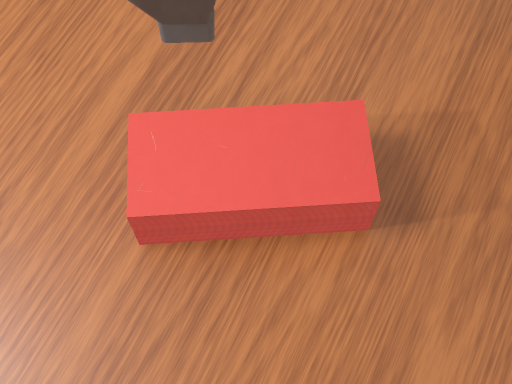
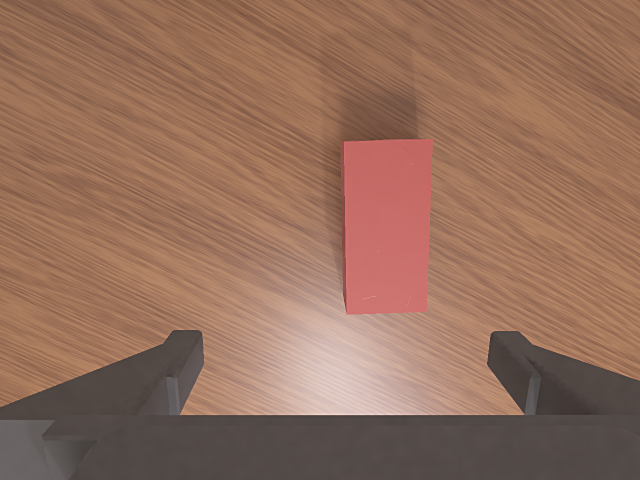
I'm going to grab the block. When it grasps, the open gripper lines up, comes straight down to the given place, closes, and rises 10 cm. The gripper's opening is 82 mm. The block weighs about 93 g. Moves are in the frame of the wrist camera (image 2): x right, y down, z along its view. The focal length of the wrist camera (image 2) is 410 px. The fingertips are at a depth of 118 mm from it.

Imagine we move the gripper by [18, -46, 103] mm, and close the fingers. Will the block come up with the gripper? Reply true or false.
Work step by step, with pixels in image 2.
Open fingertips: [291, 211] and [442, 212]
Their height above the table: 10 mm
Way in: clear.
The fingers overlap it by 18 mm from their tips.
Width at the pads: 42 mm
Once gripped, the pads press on it head-on.
Weight: about 93 g
Center of mass: [383, 225], 7 mm horizontally from the middle of where it's gripped
The pads can hold that.
Answer: true
